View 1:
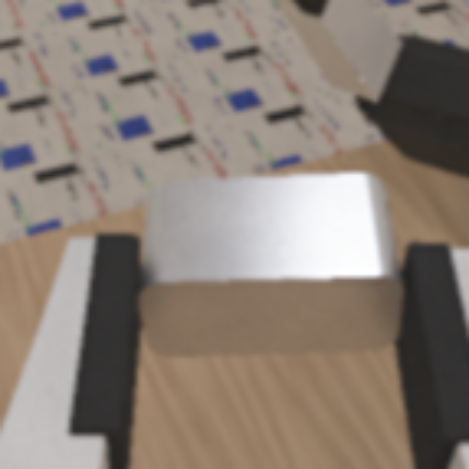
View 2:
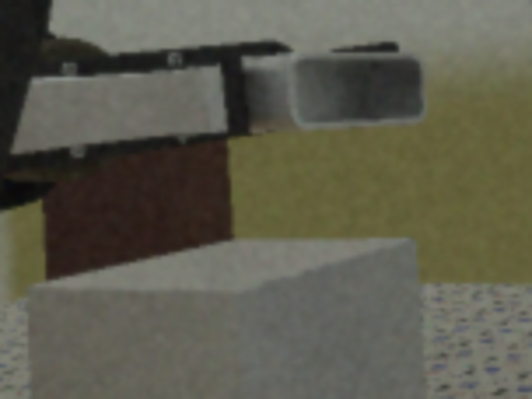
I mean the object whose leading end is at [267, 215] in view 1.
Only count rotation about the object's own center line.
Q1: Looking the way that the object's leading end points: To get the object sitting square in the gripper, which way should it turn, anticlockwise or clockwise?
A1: Clockwise
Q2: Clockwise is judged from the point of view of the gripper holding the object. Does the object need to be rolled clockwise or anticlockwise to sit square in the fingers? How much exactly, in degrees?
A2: Clockwise, 5°
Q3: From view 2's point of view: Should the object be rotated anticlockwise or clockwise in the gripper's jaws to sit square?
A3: Anticlockwise
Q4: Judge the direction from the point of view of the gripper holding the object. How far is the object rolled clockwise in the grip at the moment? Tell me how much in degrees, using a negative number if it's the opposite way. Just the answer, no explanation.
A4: -5
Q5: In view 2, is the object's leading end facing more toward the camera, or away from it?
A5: Toward
